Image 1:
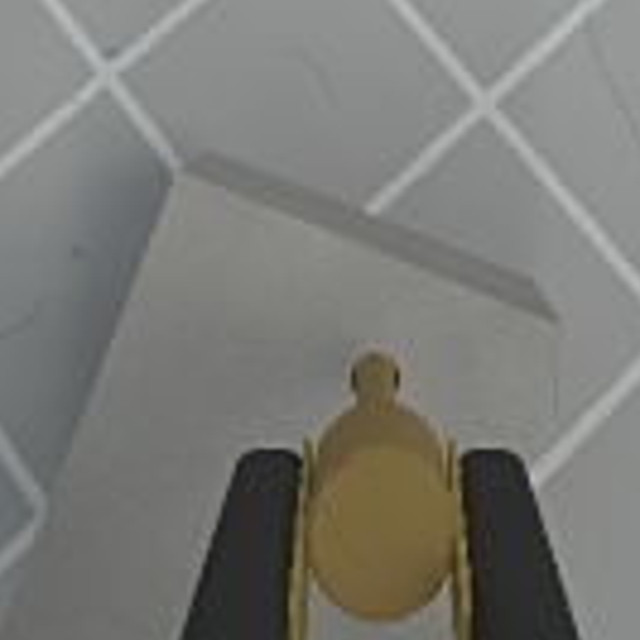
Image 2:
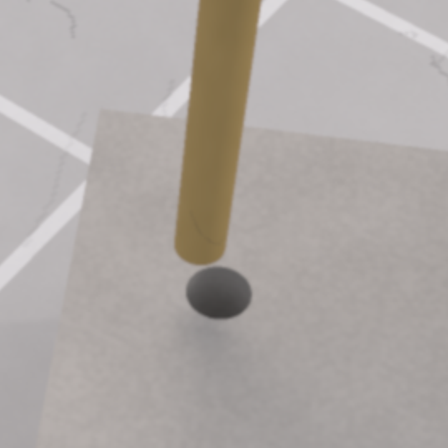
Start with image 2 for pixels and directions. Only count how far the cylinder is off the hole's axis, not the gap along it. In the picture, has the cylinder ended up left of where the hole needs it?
Yes
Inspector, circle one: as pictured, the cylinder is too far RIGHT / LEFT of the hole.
Left
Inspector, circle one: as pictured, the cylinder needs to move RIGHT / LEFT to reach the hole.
Right
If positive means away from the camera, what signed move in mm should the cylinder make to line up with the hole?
+0.9 mm
